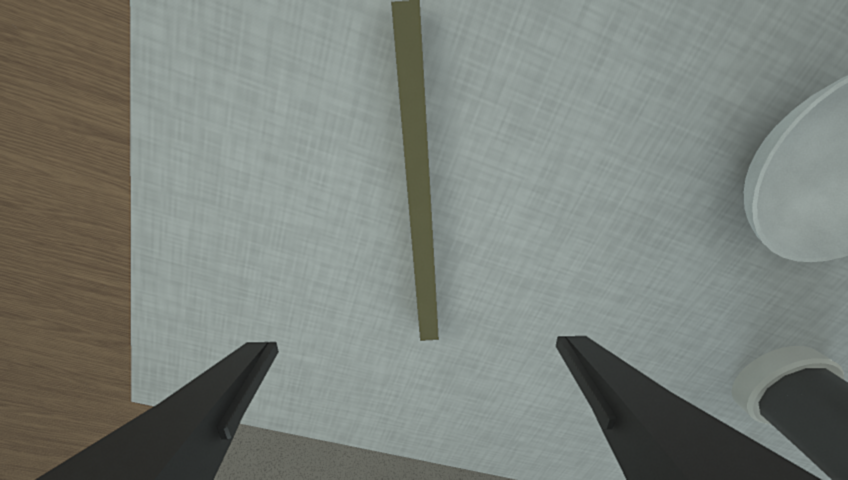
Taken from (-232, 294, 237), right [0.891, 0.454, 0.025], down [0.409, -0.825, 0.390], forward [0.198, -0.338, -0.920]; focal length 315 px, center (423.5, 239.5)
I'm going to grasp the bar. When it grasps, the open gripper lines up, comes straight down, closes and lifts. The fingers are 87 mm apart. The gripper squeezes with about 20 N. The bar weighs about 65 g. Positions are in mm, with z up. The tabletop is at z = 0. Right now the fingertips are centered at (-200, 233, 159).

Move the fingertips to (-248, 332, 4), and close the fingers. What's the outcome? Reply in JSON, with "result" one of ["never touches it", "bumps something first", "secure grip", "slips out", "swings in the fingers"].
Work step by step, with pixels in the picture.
Open fingertips: (350, 35) and (488, 35)
Their height above the table: 4 mm
Way in: clear.
The fingers overlap it by 14 mm from their tips.
Width at the pads: 16 mm
Once gripped, the pads press on it head-on.
Weight: about 65 g
Center of mass: (419, 202), 108 mm horizontally from the middle of where it's gripped
The pads can hold that.
Answer: {"result": "secure grip"}

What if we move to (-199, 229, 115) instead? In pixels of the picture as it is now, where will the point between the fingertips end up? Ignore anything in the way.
(416, 283)

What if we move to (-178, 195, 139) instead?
(425, 393)
